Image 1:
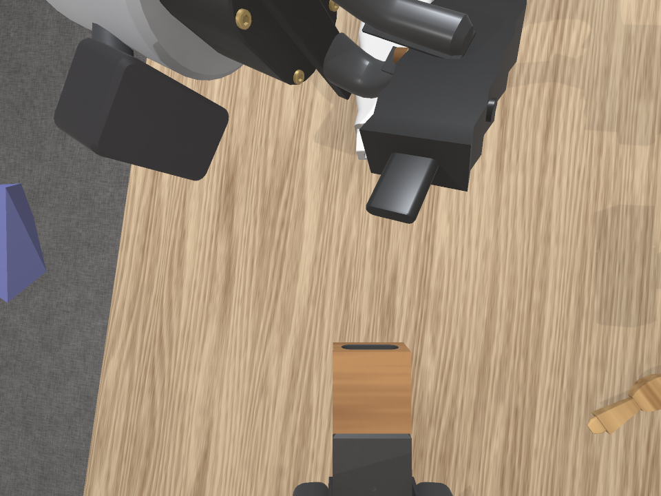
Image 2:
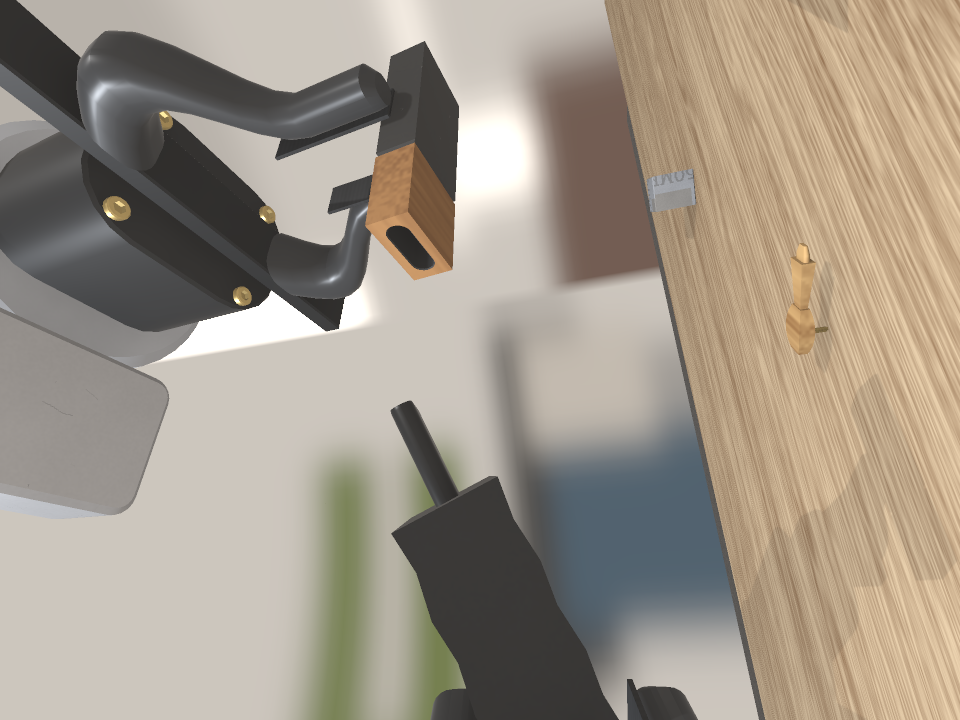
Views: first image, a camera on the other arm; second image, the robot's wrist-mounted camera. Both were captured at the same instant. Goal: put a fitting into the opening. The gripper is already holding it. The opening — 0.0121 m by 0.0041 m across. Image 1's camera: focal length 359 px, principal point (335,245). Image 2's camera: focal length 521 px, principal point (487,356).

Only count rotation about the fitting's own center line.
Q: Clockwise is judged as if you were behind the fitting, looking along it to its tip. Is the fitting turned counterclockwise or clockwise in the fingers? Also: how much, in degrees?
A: Clockwise, 4°

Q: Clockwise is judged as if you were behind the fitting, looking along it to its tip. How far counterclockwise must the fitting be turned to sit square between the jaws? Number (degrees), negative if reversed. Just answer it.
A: 4

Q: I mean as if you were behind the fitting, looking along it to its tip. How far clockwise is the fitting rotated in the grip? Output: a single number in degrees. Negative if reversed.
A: 4

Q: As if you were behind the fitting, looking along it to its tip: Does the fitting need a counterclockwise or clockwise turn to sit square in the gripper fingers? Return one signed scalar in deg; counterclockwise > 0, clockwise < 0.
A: 4
